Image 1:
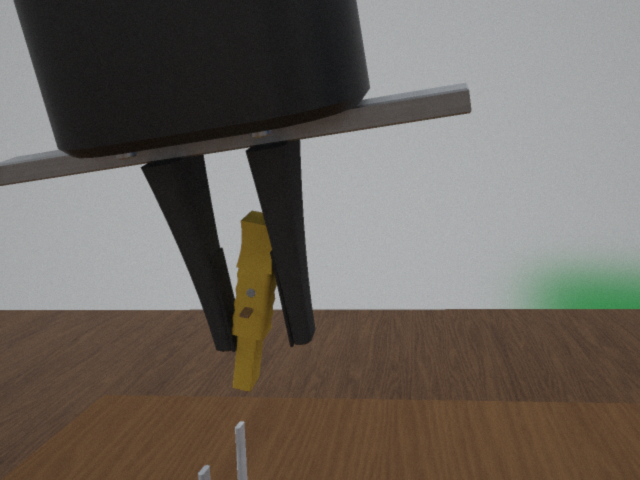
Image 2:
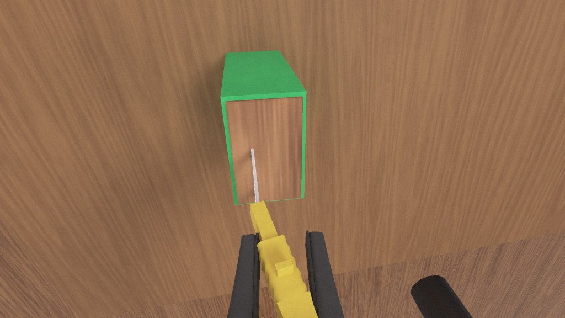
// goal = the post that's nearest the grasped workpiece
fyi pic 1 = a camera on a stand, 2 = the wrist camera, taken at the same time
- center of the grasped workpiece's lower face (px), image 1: (246, 382)
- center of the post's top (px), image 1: (239, 424)
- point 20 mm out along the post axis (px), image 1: (235, 357)
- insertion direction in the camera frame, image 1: [0.04, 0.99, 0.14]
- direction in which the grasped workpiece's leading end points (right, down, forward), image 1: [-0.13, 0.93, 0.33]
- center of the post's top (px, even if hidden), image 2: (258, 212)
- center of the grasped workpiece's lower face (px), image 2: (257, 209)
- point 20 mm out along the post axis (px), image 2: (262, 247)
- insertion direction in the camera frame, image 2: [-0.14, -0.51, 0.85]
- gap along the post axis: 9.3 mm
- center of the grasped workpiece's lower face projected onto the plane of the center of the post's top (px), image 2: (255, 195)
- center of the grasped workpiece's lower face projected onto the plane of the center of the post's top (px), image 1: (247, 412)

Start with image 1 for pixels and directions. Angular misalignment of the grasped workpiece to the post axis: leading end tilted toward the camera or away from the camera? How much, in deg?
away, 13°

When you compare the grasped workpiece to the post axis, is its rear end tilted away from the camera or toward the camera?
toward

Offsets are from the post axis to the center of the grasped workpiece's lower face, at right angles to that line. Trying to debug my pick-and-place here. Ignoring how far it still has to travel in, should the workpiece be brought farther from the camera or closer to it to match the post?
Closer

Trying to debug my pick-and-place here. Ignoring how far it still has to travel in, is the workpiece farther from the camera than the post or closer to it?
Farther

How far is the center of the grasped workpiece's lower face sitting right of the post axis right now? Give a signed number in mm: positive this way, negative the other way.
2.5

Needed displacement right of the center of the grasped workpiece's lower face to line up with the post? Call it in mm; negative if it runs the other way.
-2.5

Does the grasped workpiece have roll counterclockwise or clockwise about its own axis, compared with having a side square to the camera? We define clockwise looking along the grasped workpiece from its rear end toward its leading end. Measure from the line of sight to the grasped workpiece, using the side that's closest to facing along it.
clockwise

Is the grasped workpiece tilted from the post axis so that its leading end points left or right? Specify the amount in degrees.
left, 8°

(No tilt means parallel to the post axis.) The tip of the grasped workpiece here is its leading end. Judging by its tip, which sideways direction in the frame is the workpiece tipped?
Left

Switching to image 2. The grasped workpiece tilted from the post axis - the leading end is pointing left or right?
left

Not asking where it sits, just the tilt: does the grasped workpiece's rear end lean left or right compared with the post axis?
right
